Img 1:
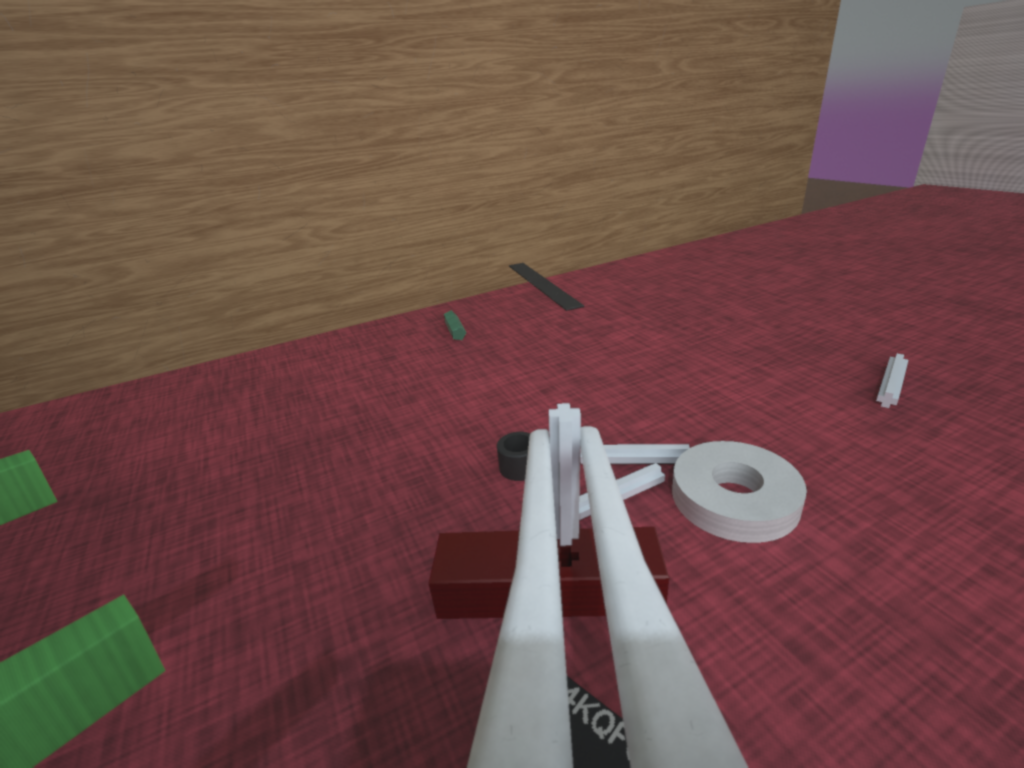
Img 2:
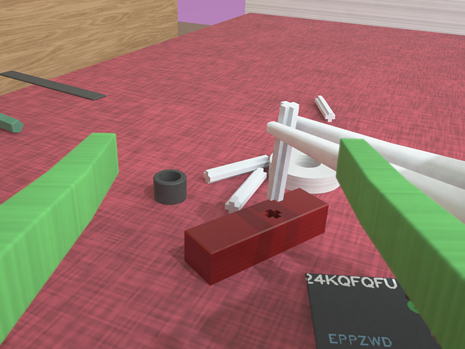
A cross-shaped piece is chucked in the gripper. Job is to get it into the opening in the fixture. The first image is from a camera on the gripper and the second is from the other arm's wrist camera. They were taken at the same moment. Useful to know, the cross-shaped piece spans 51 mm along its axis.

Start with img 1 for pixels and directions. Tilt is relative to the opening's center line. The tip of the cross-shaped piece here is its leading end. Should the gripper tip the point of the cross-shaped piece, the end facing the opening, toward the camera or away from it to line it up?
Toward the camera

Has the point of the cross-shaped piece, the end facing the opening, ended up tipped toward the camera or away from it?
Away from it

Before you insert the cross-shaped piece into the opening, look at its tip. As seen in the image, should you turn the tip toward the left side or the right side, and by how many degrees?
The right side, 2 degrees

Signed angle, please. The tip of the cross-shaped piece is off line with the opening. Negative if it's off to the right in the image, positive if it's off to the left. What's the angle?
2°
